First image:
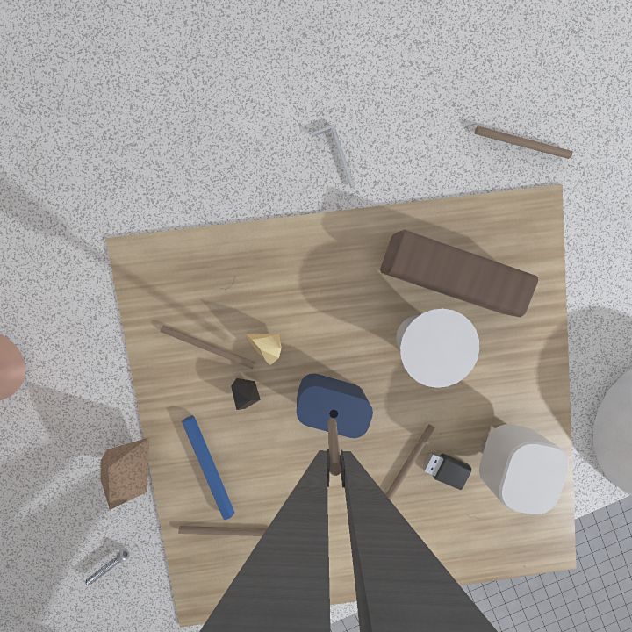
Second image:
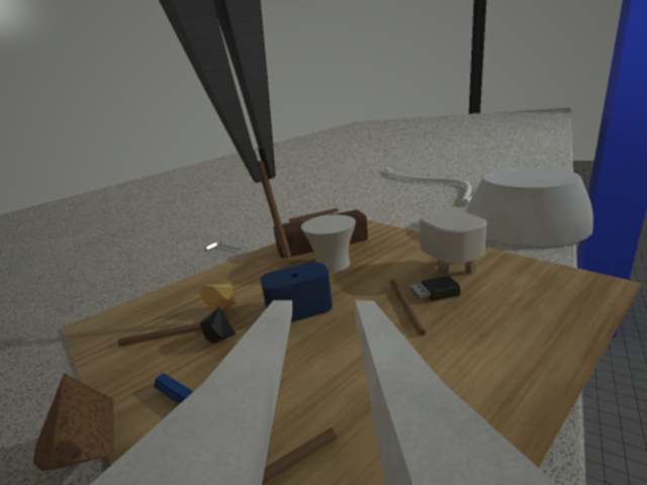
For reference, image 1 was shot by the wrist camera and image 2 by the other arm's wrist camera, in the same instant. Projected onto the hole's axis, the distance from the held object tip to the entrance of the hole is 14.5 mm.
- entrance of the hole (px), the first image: (333, 413)
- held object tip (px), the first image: (332, 422)
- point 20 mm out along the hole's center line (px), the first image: (337, 427)
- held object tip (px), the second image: (287, 257)
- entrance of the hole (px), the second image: (294, 275)
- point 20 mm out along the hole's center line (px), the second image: (290, 249)
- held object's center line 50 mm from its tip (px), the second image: (266, 185)
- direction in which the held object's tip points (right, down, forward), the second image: [0.24, 0.92, 0.30]
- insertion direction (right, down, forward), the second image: [0.11, 0.92, 0.38]
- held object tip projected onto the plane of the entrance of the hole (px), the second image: (290, 275)
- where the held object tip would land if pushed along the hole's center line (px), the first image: (330, 412)
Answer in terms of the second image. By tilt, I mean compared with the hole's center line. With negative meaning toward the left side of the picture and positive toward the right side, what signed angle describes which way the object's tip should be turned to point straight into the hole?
-7°
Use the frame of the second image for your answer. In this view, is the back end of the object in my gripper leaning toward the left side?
Yes
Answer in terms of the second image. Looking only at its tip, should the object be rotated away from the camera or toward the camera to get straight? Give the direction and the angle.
Away from the camera, 5°
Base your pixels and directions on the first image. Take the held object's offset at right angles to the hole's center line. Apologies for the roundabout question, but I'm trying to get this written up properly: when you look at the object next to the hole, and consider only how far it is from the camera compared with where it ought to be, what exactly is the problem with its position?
It's too close to the camera
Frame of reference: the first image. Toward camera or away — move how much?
1.5 mm away from the camera.
